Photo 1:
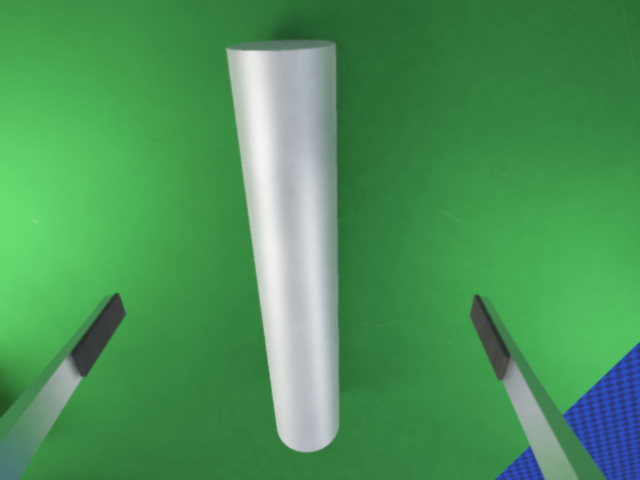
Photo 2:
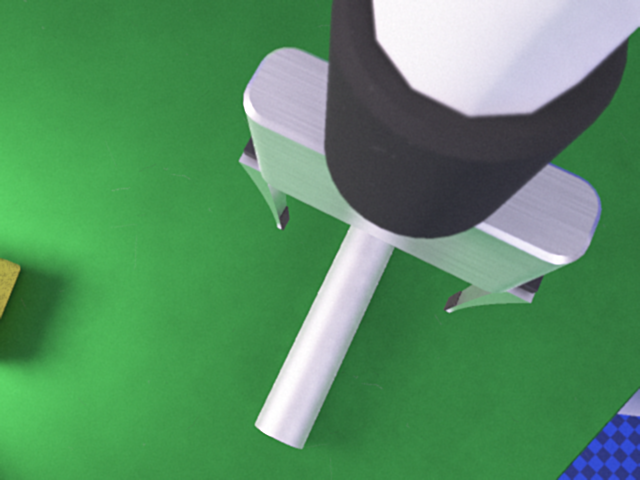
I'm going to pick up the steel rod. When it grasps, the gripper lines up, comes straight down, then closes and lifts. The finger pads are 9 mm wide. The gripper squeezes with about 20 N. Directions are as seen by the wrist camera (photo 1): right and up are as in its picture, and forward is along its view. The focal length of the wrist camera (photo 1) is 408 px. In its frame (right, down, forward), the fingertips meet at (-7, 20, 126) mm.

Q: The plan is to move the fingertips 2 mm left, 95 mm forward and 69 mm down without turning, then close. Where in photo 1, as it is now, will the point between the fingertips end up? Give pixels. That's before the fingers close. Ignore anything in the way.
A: (302, 403)

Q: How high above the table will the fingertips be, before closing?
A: 12 mm

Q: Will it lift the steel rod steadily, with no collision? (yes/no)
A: no

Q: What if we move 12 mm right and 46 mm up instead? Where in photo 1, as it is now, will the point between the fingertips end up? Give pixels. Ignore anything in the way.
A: (333, 154)

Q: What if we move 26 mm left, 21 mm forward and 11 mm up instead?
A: (227, 263)

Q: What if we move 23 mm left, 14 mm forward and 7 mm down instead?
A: (230, 317)

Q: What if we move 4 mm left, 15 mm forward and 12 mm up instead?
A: (288, 263)
